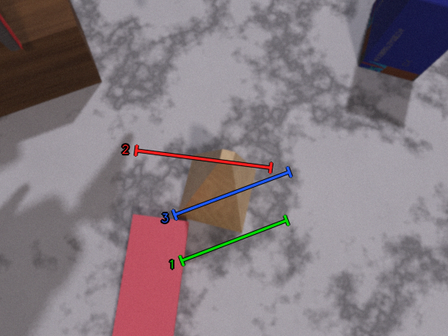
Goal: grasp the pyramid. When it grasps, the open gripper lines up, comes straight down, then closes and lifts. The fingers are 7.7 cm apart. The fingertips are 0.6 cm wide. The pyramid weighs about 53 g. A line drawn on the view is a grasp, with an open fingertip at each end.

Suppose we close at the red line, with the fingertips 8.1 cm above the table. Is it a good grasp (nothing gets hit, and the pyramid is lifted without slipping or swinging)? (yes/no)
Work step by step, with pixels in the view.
Open fingertips: (136, 150) and (270, 167)
Way in: clear.
The fingers overlap it by 1.3 cm from their tips.
Width at the pads: 1.4 cm
Once gripped, the pads press on it about 15° from head-on.
Weight: about 53 g
Center of mass: (219, 184), 0.1 cm horizontally from the middle of where it's gripped
The pads can hold that.
Answer: yes
